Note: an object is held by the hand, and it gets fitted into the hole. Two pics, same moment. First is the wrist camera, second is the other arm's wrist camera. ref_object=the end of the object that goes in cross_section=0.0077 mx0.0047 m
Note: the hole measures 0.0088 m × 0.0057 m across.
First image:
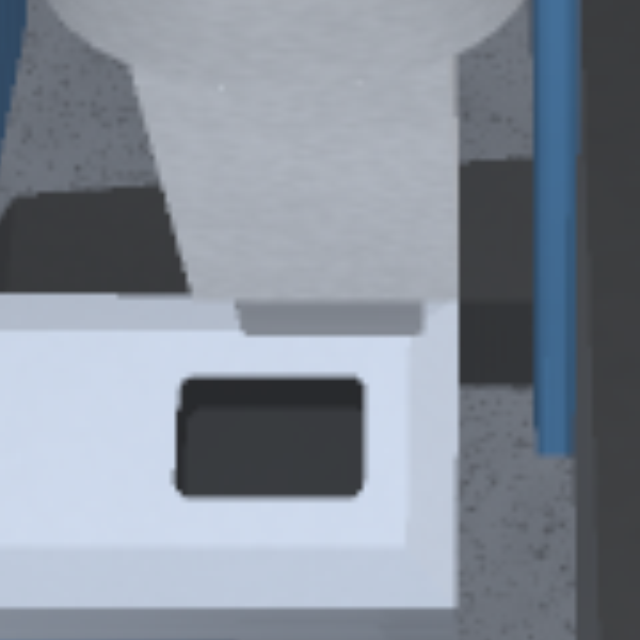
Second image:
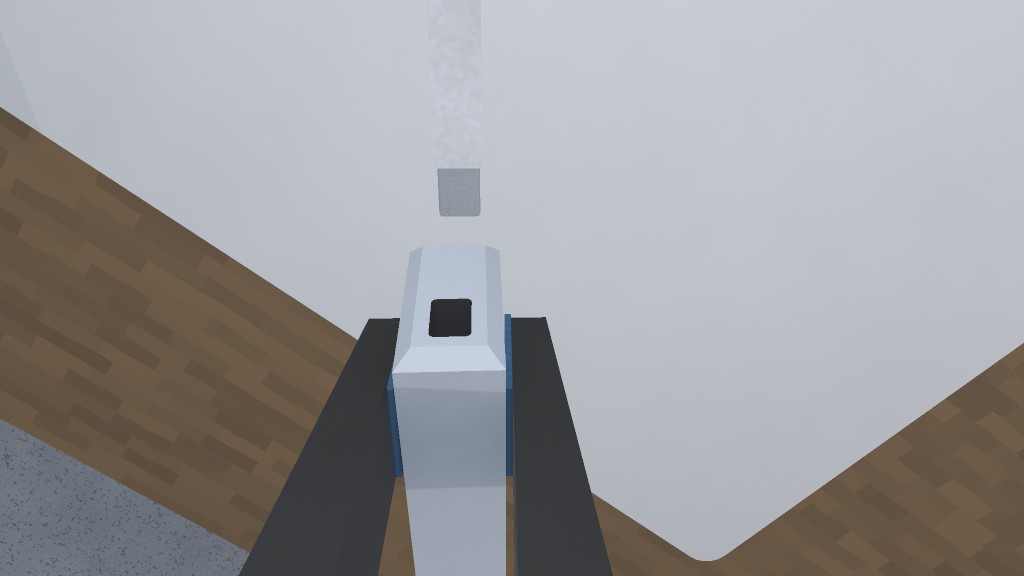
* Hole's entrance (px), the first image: [270, 436]
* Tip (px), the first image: [334, 283]
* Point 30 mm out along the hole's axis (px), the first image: [241, 262]
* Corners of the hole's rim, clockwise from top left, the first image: [178, 375], [366, 375], [363, 499], [173, 499]
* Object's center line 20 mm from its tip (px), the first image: [312, 136]
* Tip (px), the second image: [460, 202]
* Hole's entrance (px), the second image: [450, 317]
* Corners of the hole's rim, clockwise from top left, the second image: [431, 299], [471, 298], [471, 336], [427, 337]
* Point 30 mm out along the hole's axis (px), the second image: [439, 104]
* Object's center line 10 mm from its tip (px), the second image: [458, 120]
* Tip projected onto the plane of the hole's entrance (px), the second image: [465, 331]
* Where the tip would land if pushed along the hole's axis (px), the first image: [344, 392]
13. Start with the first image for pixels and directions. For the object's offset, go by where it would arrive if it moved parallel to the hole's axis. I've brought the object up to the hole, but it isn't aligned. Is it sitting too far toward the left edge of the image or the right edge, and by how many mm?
The right edge, 3.4 mm
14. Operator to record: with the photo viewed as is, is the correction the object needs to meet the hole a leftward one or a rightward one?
Leftward
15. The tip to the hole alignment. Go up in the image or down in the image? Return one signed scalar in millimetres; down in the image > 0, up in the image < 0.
+2.1
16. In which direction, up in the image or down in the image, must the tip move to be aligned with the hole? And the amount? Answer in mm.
2.1 mm down
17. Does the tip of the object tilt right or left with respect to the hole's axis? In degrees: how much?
1 degree right
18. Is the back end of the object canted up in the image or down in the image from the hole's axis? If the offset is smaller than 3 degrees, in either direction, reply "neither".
neither
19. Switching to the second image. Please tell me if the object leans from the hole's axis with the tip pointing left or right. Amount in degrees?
1 degree left
